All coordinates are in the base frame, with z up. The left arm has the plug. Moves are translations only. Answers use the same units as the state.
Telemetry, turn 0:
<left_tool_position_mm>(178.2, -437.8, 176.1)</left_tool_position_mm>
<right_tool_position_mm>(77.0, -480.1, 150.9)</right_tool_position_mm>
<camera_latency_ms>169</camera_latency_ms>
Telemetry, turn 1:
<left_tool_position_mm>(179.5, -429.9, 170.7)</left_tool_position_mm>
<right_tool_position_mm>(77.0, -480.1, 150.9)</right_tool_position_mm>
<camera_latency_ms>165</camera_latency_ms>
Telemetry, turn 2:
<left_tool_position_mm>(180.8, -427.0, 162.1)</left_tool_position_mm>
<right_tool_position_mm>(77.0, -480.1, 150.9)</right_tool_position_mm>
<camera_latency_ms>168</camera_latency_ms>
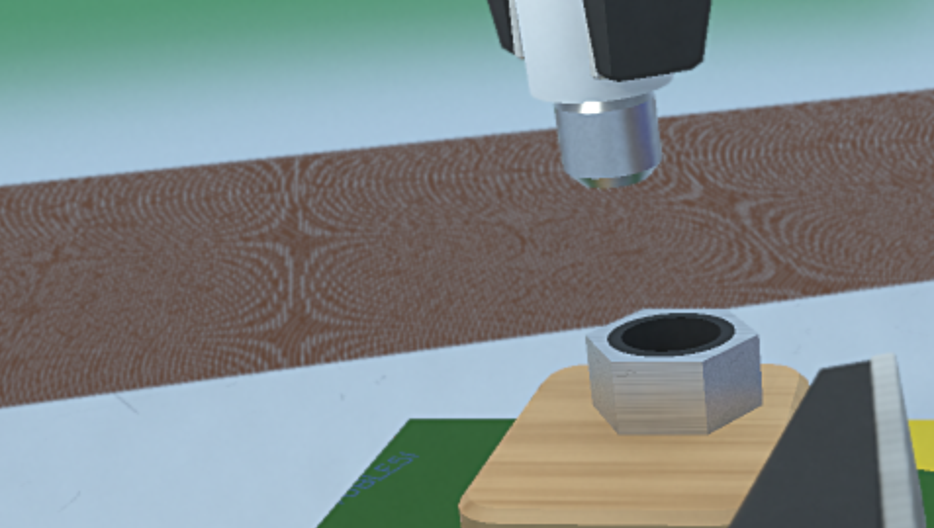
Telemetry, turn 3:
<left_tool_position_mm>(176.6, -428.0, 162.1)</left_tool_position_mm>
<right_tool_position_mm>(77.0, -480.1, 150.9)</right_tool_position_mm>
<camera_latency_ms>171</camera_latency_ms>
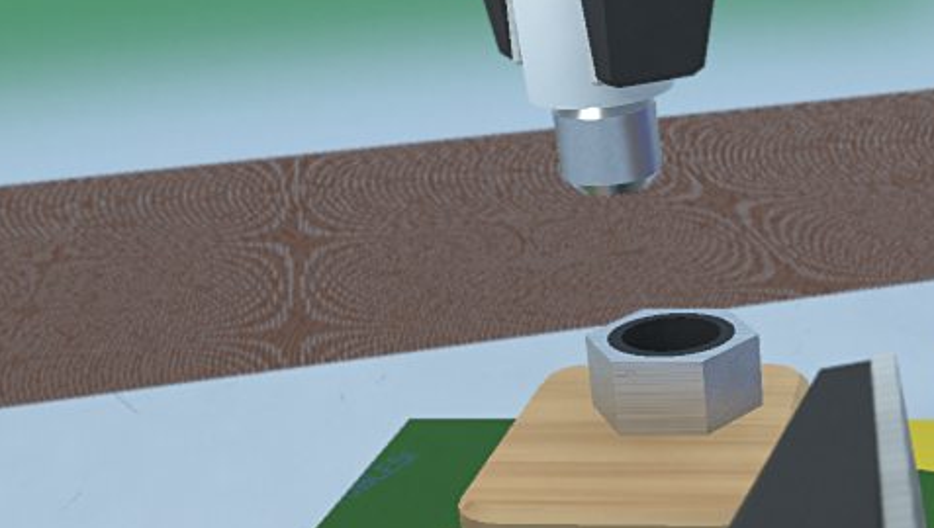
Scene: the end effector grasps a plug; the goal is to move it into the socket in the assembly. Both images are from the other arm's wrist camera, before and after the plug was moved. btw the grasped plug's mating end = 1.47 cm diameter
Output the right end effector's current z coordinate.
150.9
